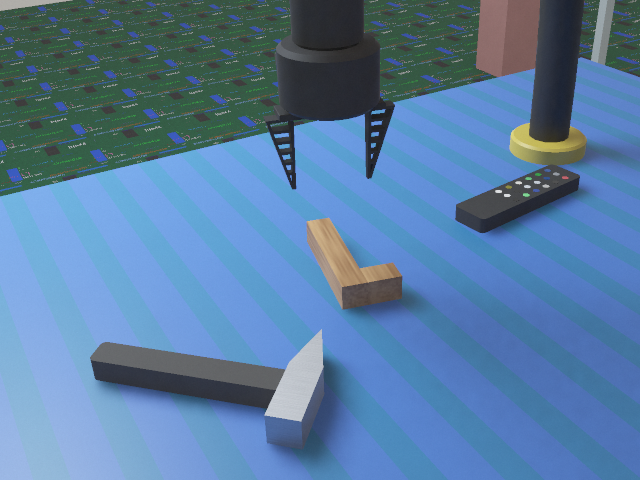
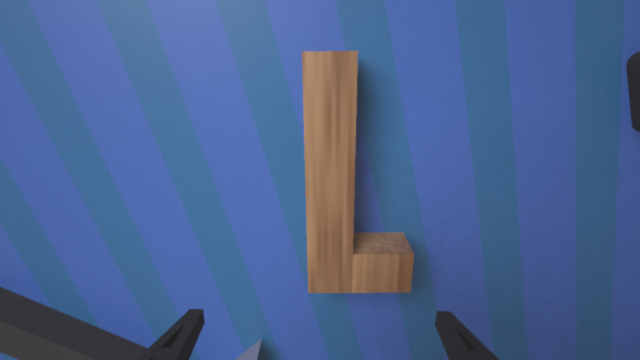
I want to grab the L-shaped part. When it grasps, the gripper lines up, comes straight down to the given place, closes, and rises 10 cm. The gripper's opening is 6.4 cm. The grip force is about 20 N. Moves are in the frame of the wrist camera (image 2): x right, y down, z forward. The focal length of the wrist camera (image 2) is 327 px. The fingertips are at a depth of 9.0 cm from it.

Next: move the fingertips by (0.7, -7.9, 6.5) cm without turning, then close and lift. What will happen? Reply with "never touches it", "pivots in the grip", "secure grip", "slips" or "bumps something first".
secure grip
